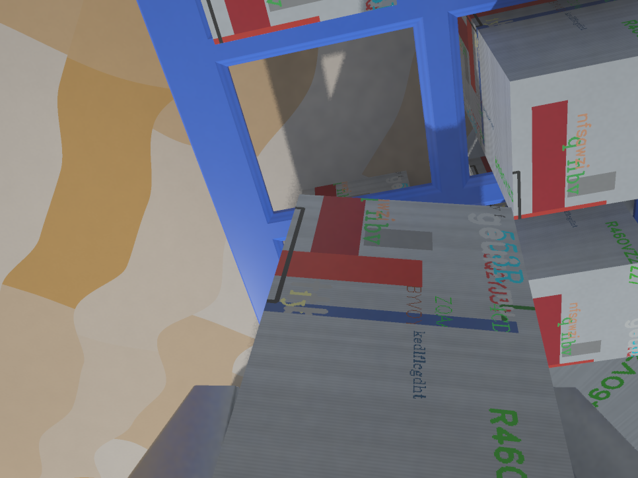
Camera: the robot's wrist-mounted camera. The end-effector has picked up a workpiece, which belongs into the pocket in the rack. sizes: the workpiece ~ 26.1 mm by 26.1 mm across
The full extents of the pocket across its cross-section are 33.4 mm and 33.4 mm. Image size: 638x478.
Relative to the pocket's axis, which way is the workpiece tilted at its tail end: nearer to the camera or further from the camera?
nearer

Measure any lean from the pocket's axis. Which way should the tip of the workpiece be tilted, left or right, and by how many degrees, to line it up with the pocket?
Left, 7.8 degrees

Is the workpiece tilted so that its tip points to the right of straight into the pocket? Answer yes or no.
yes

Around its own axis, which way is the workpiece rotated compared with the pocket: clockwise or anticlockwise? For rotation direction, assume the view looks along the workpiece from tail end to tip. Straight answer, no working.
clockwise
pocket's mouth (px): (336, 131)
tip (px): (396, 282)
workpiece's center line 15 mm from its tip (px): (392, 363)
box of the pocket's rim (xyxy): [226, 28, 433, 216]
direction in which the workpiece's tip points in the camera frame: [0.15, -0.55, 0.82]
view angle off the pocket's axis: 28.7 deg
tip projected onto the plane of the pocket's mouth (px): (370, 131)
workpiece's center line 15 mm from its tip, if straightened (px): (411, 369)
